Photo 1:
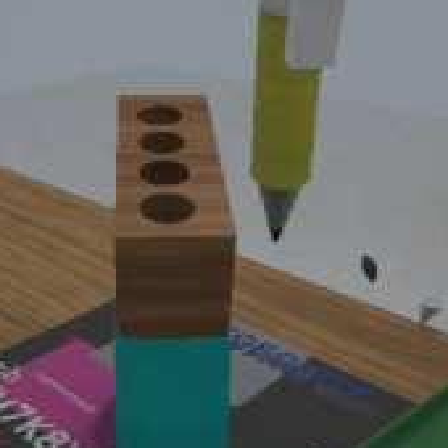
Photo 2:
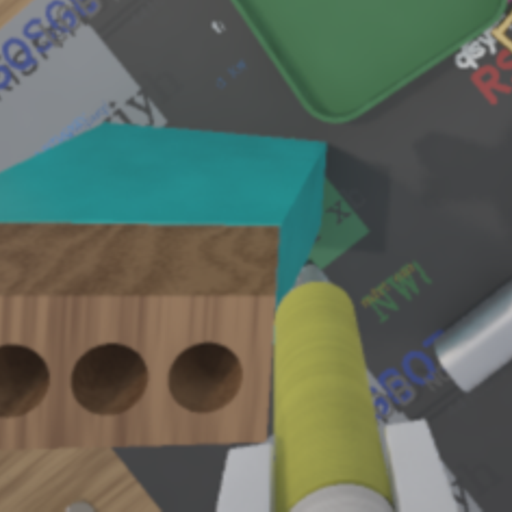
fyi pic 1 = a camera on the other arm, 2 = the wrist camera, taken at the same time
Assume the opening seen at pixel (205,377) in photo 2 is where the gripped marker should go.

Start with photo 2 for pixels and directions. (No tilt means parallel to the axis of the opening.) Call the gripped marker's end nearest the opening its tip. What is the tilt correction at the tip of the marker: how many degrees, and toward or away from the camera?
2° away from the camera
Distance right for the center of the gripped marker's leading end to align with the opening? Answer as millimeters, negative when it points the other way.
-25
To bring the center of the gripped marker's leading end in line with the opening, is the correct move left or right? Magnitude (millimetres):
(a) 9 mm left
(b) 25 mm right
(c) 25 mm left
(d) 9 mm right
c
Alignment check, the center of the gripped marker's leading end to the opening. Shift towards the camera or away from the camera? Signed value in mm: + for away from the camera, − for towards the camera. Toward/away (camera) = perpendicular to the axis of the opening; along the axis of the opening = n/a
+35
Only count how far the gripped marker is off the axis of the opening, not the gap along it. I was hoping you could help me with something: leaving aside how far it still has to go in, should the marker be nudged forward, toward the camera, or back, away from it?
back
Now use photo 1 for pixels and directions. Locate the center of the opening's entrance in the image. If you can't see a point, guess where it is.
[167, 208]
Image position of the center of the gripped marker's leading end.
[275, 240]
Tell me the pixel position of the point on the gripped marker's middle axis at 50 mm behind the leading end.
[285, 105]
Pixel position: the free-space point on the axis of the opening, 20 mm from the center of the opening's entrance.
[168, 160]
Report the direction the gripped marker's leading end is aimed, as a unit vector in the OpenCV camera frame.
[0.04, 0.84, 0.55]
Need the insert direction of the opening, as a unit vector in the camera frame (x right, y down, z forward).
[0.00, 0.85, 0.52]
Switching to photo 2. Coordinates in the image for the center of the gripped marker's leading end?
[309, 261]
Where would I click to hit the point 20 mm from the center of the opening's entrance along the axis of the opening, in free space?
[194, 431]
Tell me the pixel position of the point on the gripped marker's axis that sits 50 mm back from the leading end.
[322, 393]
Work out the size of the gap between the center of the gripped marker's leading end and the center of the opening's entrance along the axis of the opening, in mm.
4 mm
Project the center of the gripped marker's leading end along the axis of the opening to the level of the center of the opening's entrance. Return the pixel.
[308, 255]
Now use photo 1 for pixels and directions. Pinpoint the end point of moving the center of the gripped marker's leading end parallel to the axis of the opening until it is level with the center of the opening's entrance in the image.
[274, 249]
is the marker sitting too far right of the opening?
yes
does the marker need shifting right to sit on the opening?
no
